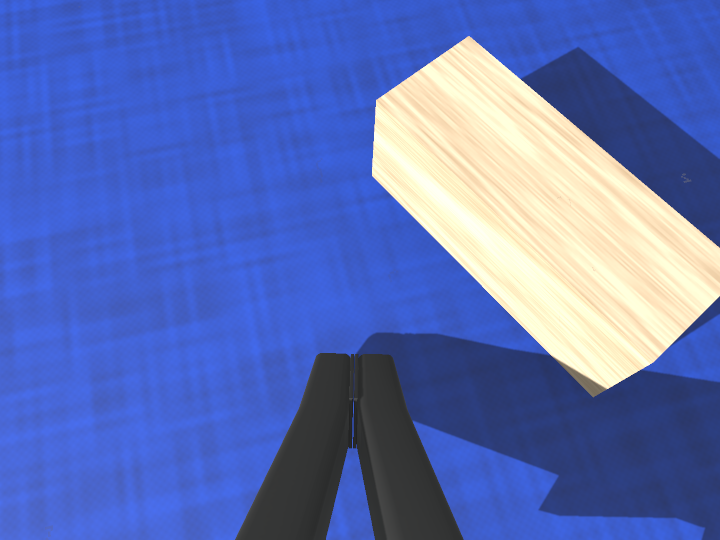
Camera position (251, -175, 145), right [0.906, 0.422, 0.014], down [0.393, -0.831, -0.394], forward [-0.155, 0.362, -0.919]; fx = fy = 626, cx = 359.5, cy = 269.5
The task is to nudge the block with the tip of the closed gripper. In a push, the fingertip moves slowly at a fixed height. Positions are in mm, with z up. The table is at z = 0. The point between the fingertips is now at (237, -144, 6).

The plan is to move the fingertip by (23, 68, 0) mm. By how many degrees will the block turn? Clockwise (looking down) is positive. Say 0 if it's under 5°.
26

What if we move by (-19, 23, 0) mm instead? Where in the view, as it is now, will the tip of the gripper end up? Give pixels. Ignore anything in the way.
(322, 261)
